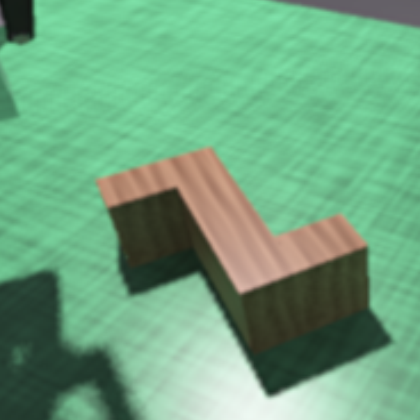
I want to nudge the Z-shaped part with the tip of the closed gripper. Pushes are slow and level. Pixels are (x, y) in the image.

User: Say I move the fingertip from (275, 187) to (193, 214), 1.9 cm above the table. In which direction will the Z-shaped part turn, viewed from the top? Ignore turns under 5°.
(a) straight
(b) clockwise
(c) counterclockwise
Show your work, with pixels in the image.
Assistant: In the image, it goes mostly left.
The center of mass is at (230, 242). Projected to the push's height, it's at (228, 234).
The push's line passes above the center of mass.
Pushing left, above the center of mass, turns it counterclockwise.
Answer: c
